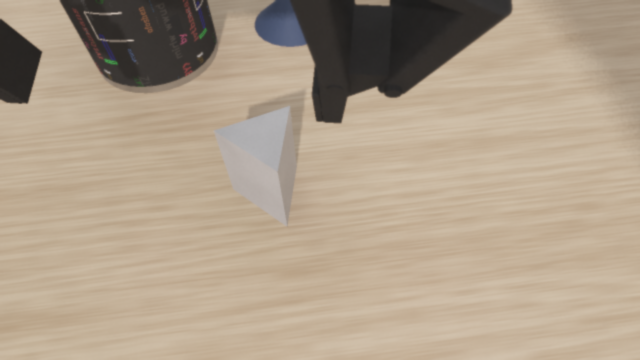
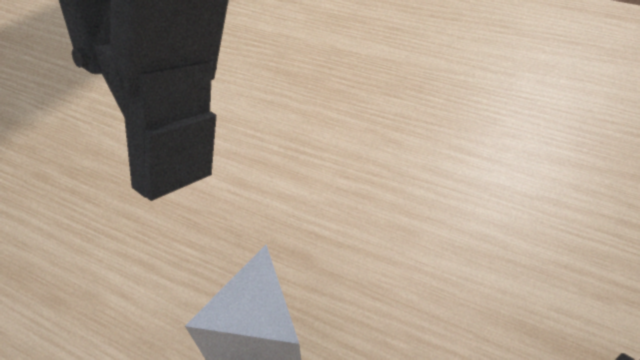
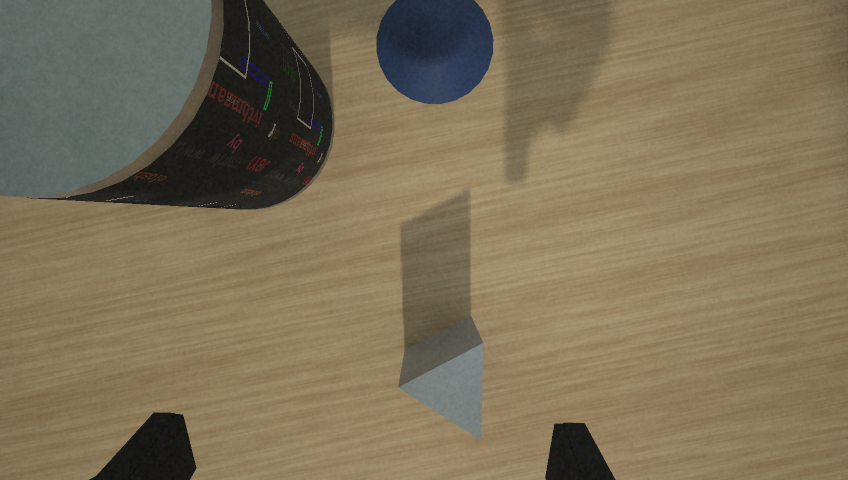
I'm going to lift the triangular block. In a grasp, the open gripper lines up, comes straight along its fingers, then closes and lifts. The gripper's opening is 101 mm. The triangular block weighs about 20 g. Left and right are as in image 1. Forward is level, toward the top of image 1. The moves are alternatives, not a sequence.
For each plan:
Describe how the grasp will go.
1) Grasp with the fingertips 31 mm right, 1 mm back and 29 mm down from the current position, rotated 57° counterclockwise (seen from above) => It slips out of the fingers as they lift.
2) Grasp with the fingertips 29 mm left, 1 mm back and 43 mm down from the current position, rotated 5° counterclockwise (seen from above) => A finger hits the triangular block on the way in.
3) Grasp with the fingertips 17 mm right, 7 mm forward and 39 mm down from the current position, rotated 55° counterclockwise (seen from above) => It's held firmly, and lifts cleanly.
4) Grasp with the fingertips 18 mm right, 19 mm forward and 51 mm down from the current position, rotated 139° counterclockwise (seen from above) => A finger hits the can on the way in.
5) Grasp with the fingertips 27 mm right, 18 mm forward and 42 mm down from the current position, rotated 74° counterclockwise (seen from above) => It's held firmly, and lifts cleanly.
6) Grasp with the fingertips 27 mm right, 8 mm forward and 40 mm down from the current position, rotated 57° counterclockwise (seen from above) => It's held firmly, and lifts cleanly.
